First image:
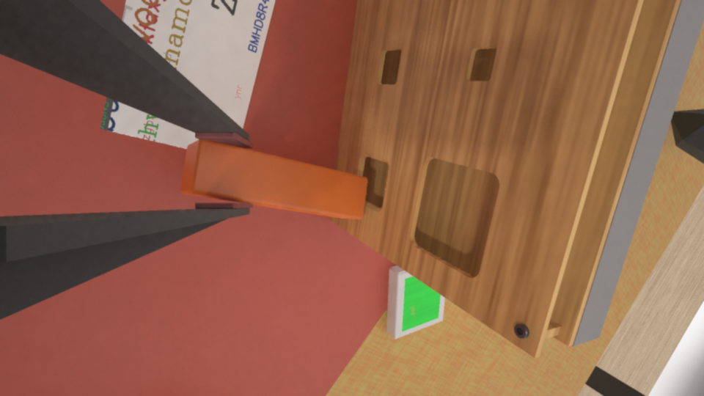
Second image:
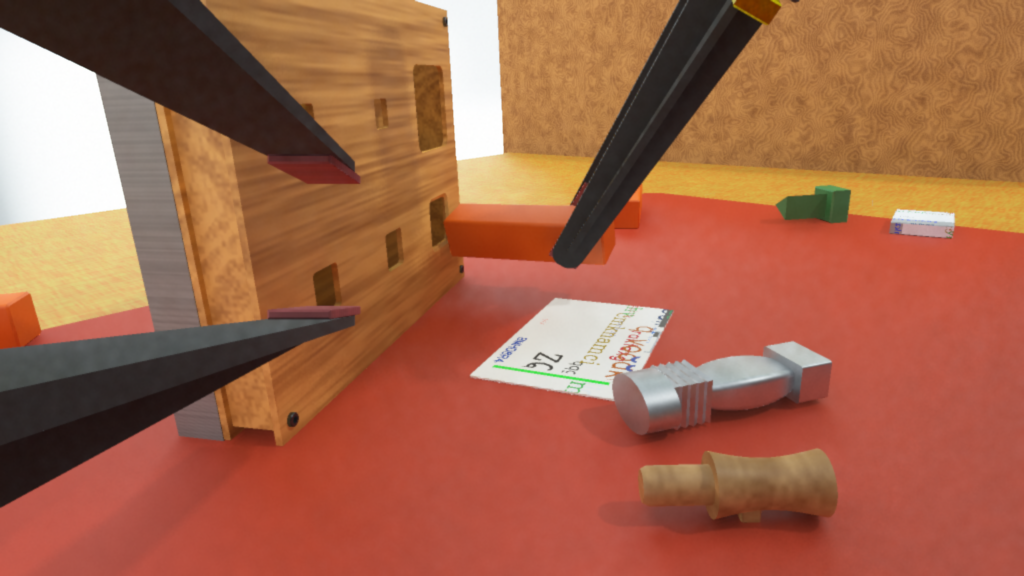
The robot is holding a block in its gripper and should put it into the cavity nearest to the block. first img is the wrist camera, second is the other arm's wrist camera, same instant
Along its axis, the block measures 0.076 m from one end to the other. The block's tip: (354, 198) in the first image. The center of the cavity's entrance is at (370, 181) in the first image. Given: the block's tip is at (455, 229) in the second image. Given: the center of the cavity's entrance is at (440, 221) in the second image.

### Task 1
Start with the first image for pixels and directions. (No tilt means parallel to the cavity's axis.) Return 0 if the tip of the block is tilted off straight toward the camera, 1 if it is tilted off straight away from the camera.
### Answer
1

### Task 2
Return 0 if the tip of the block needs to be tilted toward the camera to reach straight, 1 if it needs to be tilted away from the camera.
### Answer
0

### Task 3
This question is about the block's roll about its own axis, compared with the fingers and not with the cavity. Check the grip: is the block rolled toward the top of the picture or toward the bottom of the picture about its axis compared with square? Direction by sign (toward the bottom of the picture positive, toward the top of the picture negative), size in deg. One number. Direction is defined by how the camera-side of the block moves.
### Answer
0

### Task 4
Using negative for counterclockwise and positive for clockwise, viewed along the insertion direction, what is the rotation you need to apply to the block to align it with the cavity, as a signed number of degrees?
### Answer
+16°

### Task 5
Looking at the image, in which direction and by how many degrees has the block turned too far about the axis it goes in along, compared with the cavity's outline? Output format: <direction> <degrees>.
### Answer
counterclockwise 16

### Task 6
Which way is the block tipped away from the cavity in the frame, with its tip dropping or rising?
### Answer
dropping

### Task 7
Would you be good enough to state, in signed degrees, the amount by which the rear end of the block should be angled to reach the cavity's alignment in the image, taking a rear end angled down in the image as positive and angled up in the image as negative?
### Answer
+9°

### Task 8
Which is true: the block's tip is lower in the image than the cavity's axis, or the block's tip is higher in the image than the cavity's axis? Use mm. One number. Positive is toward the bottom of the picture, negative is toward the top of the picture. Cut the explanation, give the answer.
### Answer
8.3

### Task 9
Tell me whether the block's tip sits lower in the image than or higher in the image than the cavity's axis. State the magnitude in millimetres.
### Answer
lower, 8.3 mm

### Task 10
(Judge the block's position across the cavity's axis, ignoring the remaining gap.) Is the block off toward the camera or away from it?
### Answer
away

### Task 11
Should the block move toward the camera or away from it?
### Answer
toward
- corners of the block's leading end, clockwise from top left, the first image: (346, 180), (368, 179), (363, 218), (341, 216)
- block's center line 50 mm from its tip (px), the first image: (255, 179)
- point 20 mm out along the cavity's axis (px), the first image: (333, 180)
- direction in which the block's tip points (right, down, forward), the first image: [0.81, 0.15, 0.56]
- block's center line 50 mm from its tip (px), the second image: (552, 233)
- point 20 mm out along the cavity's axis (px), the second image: (481, 222)
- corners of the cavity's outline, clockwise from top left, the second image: (430, 203), (446, 195), (449, 238), (433, 249)
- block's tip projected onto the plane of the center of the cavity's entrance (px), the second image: (448, 229)
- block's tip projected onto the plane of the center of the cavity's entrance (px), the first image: (360, 198)

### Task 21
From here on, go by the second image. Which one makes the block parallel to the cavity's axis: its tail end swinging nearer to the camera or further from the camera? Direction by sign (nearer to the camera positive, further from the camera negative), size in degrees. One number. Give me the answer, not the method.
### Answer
-9

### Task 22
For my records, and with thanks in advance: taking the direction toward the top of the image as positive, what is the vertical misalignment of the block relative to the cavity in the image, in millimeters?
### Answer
-3.6 mm
